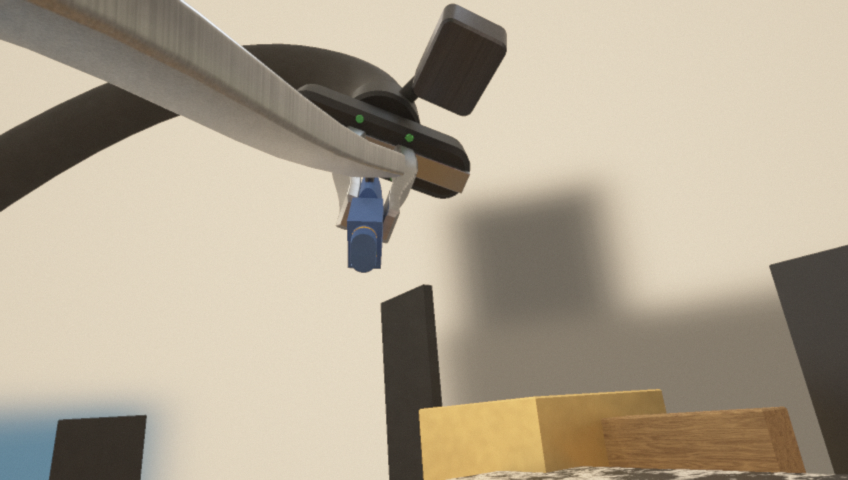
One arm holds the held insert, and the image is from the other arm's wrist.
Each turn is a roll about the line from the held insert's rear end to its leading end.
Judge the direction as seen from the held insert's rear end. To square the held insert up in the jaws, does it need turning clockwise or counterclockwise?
Counterclockwise
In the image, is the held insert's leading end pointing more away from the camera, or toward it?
Toward
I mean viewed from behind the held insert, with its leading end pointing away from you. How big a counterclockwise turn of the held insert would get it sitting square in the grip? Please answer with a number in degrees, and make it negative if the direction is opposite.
19
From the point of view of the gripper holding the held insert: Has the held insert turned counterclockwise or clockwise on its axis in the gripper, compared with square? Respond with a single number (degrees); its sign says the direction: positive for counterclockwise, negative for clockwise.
-19
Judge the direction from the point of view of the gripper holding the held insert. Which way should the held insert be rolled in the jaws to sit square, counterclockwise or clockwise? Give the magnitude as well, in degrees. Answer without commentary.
19° counterclockwise
